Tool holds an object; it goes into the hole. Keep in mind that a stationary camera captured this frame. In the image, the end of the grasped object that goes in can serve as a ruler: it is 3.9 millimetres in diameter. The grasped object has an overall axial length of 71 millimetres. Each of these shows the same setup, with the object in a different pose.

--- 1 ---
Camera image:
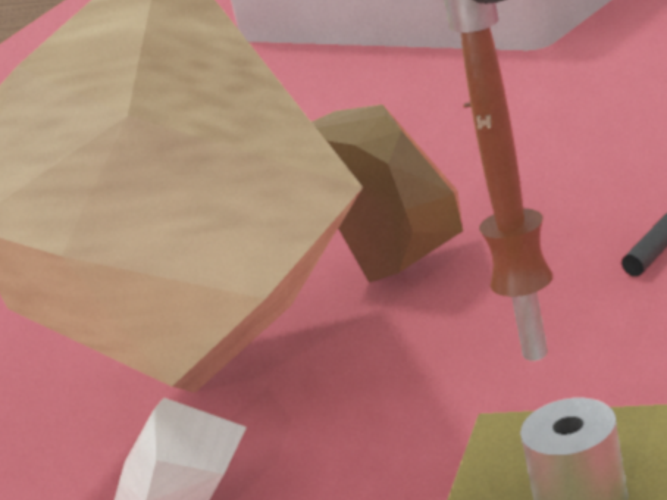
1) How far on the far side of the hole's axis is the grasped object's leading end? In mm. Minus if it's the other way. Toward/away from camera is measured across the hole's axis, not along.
8

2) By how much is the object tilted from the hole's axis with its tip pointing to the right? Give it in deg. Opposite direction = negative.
0
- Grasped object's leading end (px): [535, 354]
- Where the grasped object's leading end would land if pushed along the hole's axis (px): [544, 401]
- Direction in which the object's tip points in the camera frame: [0.14, 0.93, 0.34]

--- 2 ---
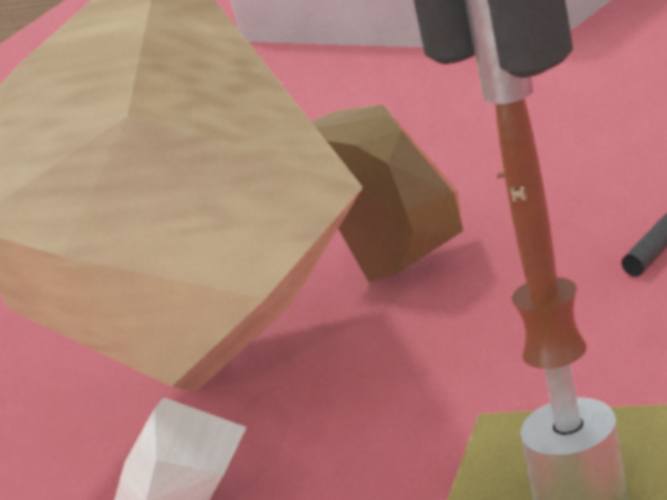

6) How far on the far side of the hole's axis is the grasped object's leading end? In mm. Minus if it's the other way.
0

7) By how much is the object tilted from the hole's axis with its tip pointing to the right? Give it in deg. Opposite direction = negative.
0
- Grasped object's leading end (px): [567, 424]
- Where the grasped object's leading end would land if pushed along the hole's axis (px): [568, 425]
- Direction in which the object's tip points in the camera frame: [0.14, 0.93, 0.34]

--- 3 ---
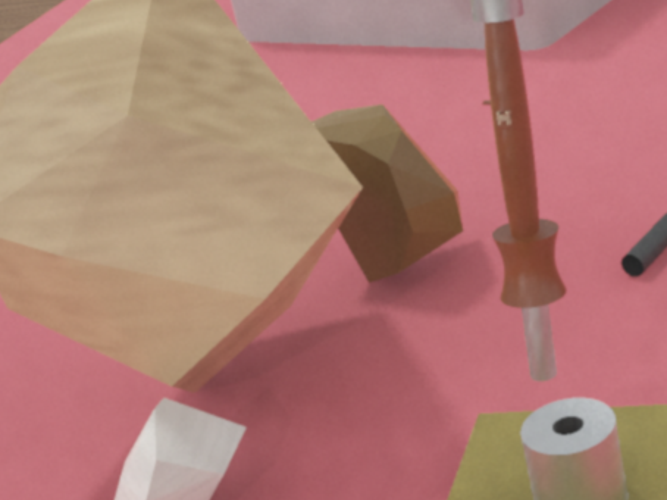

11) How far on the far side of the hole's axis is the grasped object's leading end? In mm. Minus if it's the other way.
-2

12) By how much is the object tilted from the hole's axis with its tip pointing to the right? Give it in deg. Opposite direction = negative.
-3
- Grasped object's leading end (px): [543, 375]
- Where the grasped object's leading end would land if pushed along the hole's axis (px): [555, 437]
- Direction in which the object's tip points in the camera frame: [0.10, 0.96, 0.25]

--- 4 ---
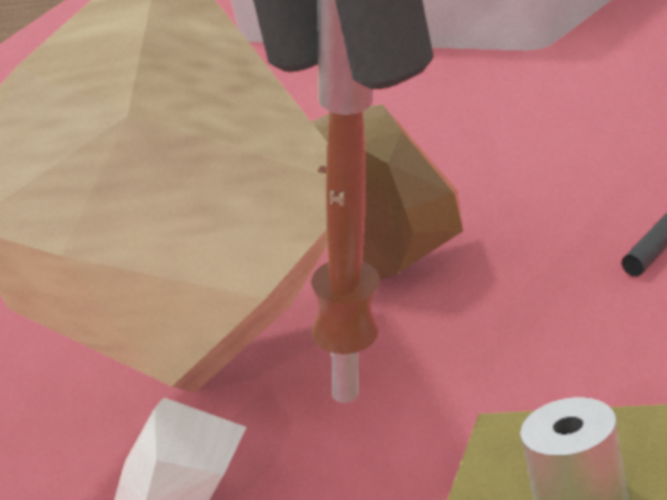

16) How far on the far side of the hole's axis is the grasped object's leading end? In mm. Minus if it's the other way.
10

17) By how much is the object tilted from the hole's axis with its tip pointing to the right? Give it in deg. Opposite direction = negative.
-11
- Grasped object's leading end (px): [345, 393]
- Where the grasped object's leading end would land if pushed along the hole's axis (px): [356, 440]
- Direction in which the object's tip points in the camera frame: [-0.11, 0.84, 0.54]

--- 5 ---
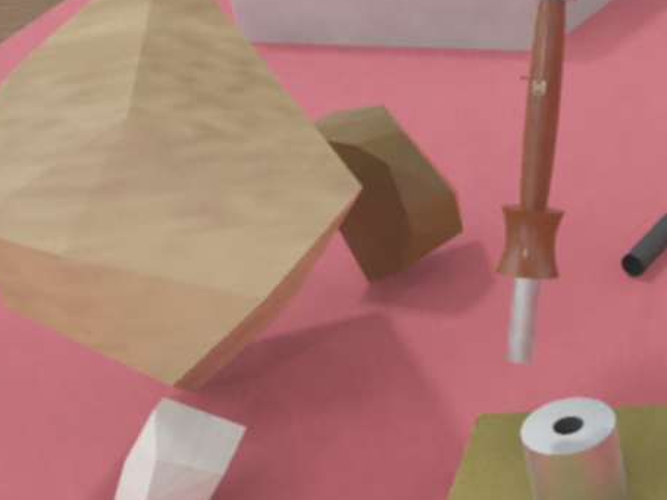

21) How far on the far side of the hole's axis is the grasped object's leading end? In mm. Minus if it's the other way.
2

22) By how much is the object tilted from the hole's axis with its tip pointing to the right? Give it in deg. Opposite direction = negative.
-16
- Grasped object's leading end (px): [519, 360]
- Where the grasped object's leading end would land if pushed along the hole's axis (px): [531, 426]
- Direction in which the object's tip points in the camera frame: [-0.09, 1.00, 0.00]

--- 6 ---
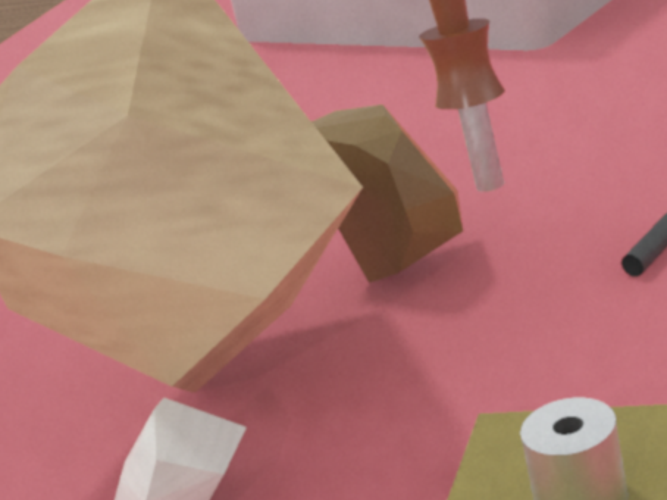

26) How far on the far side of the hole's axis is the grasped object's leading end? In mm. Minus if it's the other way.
-4

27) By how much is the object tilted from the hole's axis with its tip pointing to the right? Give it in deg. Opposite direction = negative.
2
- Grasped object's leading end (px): [490, 186]
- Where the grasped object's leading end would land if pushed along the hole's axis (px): [540, 447]
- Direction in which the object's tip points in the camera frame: [0.19, 0.95, 0.25]

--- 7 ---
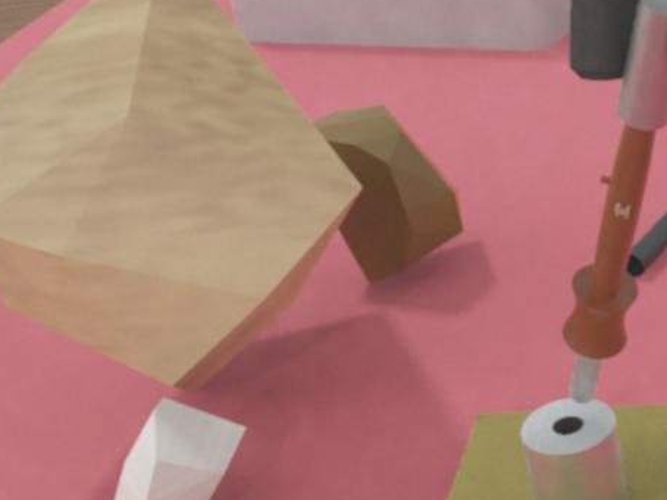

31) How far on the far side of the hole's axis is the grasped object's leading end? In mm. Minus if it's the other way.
2

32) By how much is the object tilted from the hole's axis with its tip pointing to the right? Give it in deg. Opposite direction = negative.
-15
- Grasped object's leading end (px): [581, 393]
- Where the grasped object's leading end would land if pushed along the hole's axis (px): [584, 412]
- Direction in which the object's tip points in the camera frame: [-0.16, 0.80, 0.57]

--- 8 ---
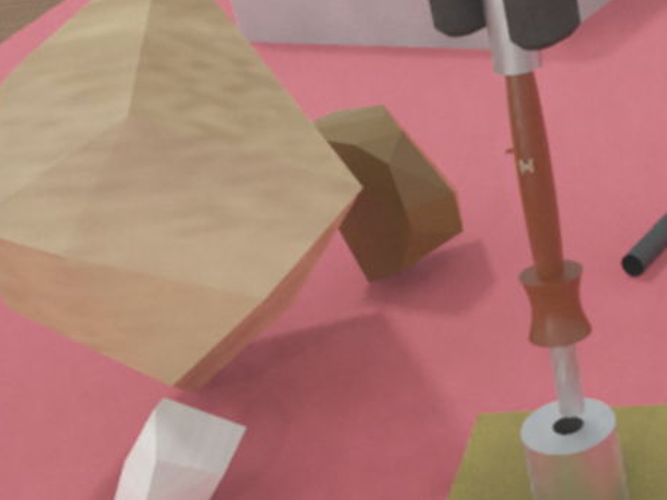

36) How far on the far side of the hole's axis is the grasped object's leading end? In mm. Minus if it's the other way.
1

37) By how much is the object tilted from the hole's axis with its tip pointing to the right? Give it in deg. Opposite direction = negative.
-1
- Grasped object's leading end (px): [572, 411]
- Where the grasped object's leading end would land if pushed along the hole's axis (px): [574, 420]
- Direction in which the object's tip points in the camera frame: [0.13, 0.96, 0.25]
